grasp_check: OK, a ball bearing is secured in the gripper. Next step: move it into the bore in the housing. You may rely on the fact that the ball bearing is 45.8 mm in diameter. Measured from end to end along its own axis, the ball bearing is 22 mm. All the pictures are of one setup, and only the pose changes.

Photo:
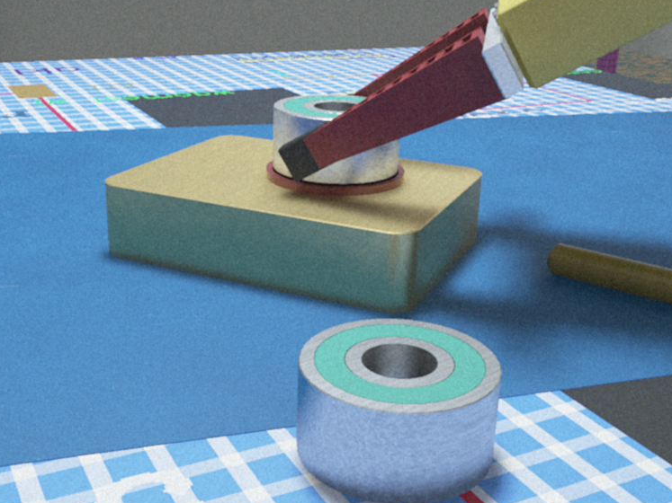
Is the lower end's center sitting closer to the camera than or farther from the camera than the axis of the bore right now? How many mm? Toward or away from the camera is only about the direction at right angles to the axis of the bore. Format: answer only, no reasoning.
0 mm

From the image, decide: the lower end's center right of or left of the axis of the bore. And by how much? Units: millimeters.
0 mm

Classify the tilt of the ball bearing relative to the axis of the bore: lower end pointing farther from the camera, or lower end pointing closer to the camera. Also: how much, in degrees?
0 degrees
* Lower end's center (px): (335, 166)

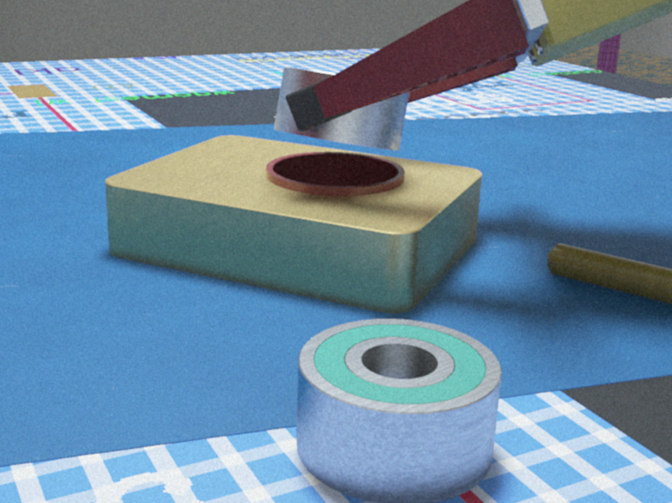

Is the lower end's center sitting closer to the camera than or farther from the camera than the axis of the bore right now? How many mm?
2 mm closer

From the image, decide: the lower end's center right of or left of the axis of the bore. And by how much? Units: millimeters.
0 mm

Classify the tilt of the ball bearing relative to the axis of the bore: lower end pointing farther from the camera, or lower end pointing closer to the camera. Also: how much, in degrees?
11 degrees closer
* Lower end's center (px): (336, 139)

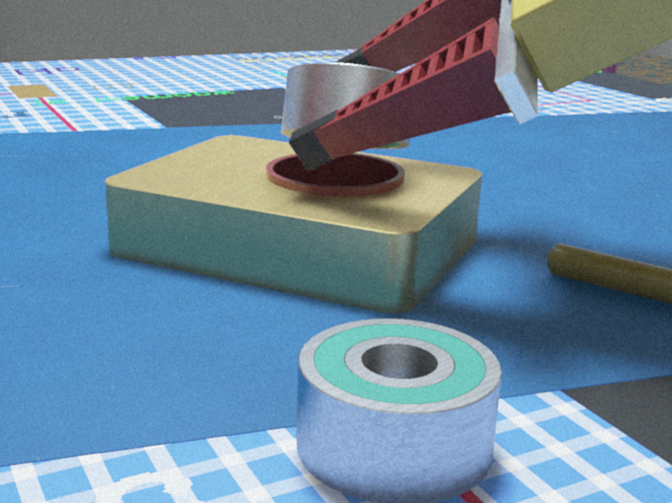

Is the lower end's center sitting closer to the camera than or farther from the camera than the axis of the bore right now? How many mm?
6 mm closer

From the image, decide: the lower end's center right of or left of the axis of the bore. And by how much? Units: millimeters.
3 mm right

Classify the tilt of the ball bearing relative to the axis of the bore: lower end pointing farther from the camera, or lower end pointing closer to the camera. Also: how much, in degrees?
20 degrees closer
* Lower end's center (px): (345, 139)

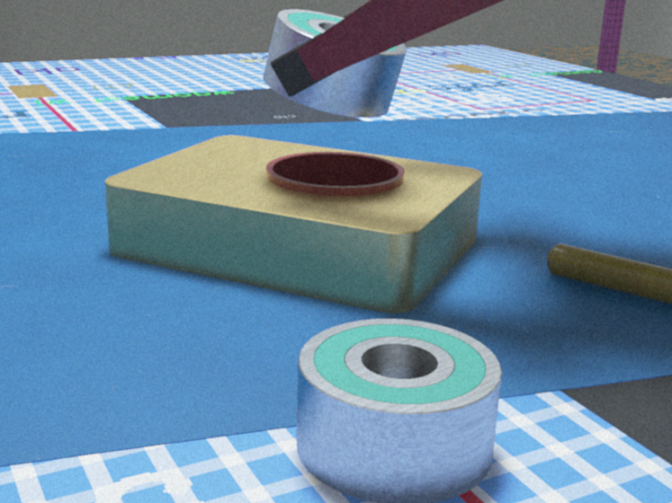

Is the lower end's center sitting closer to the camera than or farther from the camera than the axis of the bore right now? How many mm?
5 mm closer

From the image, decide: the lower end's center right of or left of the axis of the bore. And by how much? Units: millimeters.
4 mm left

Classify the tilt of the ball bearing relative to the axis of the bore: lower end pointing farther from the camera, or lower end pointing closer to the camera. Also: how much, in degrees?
6 degrees farther
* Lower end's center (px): (326, 92)

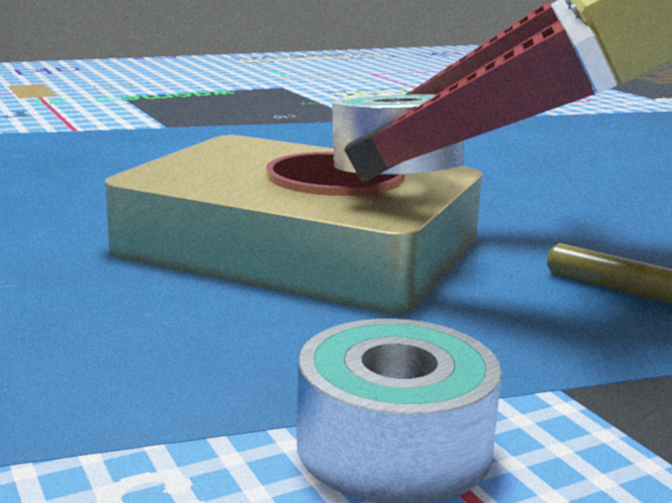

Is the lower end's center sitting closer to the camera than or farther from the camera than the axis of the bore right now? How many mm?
11 mm closer

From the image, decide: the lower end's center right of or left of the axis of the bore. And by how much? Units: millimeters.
23 mm right

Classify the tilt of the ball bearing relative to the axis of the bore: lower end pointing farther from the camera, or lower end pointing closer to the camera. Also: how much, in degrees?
6 degrees closer
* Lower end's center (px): (398, 163)

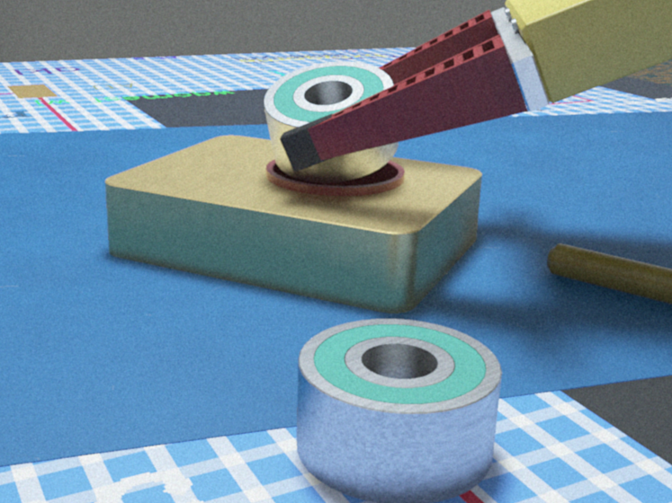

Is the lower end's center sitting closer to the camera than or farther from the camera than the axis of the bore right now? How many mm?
0 mm

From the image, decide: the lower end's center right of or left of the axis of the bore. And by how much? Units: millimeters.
0 mm

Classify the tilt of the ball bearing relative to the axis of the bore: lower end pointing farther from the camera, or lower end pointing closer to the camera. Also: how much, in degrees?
19 degrees farther
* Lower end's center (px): (336, 146)
